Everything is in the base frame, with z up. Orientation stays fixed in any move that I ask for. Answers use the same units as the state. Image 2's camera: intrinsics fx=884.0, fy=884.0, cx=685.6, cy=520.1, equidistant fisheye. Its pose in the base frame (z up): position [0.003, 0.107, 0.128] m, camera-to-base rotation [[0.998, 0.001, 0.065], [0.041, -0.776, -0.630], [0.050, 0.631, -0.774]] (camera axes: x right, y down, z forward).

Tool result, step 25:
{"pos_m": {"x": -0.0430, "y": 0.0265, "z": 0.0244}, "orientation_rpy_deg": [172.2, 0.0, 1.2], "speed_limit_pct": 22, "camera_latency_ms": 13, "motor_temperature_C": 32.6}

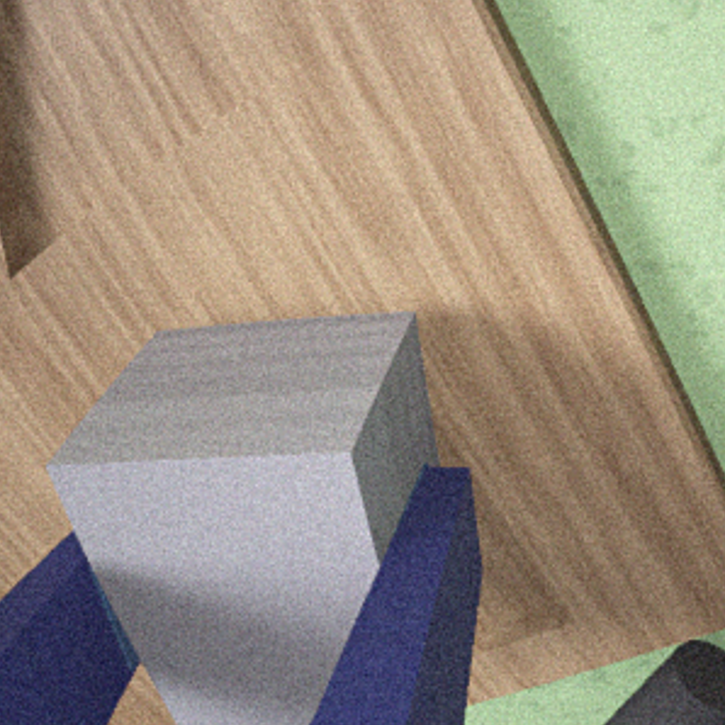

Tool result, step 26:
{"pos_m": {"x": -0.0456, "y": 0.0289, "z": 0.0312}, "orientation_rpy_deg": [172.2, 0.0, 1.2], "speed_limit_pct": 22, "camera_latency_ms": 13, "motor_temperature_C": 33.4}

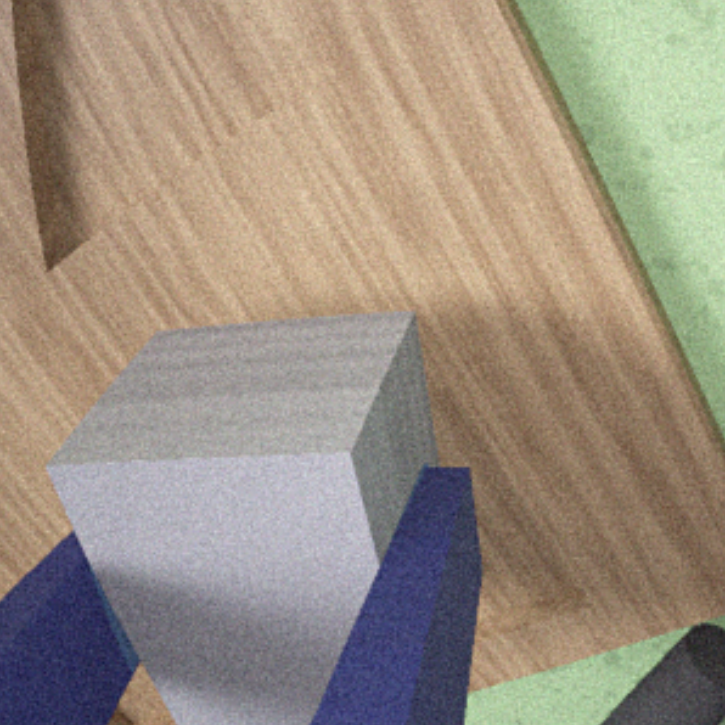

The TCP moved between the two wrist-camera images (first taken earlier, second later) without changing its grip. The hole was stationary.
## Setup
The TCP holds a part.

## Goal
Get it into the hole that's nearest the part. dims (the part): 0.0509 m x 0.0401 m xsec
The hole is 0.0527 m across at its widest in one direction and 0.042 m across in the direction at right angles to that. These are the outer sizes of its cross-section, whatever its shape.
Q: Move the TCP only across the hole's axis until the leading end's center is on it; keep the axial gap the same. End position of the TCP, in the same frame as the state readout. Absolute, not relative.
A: {"x": -0.0341, "y": 0.0030, "z": 0.0312}

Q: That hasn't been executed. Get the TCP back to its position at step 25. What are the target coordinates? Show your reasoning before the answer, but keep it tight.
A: Now at {"x": -0.0456, "y": 0.0289, "z": 0.0312}
Move by {"x": 0.0026, "y": -0.0024, "z": -0.0068}
x: -0.0456 + 0.0026 = -0.0430
y: 0.0289 - 0.0024 = 0.0265
z: 0.0312 - 0.0068 = 0.0244
=> {"x": -0.0430, "y": 0.0265, "z": 0.0244}
